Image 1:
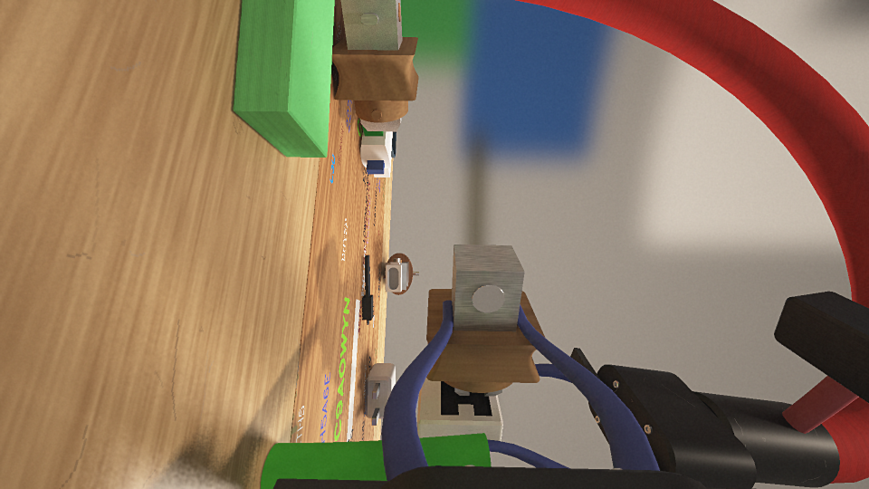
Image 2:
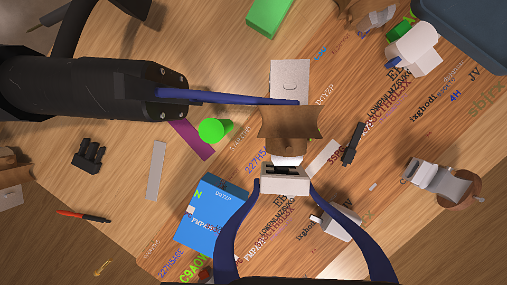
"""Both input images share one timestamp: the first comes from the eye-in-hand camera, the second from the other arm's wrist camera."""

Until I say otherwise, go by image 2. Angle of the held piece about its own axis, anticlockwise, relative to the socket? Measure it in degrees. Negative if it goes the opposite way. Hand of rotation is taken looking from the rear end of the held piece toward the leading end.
0
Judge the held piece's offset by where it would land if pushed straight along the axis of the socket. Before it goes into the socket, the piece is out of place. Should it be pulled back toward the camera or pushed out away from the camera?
Pushed out
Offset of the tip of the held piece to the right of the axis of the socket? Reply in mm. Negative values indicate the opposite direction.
2.8
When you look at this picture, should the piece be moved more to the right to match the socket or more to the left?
left
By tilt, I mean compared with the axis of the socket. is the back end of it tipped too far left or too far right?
left
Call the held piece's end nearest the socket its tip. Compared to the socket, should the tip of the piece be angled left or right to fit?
Left.
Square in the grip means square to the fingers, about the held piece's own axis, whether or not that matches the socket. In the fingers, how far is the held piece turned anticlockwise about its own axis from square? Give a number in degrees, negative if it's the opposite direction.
0
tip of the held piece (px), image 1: (475, 382)
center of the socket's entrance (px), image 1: (464, 394)
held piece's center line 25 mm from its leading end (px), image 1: (478, 349)
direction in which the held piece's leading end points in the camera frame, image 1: [-0.01, 0.91, 0.41]
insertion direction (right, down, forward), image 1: [-0.02, 0.93, 0.37]
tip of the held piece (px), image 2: (285, 162)
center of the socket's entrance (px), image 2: (281, 169)
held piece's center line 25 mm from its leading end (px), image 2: (285, 135)
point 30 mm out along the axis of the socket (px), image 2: (283, 137)
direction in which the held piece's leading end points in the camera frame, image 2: [0.00, 0.99, 0.16]
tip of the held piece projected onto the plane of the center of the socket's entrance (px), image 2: (284, 171)
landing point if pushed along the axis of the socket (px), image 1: (474, 392)
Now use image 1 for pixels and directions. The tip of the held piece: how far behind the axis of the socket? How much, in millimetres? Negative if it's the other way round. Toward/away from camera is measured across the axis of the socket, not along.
3.1
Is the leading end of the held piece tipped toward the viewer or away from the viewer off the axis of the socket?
away
